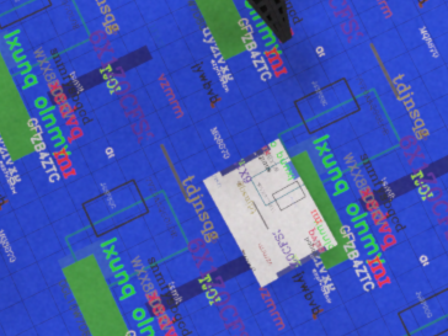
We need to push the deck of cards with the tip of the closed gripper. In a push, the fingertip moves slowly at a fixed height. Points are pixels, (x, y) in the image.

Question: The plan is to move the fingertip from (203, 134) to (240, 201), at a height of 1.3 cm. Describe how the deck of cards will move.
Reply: It slides, and turns counterclockwise by about 15° (seen from above).
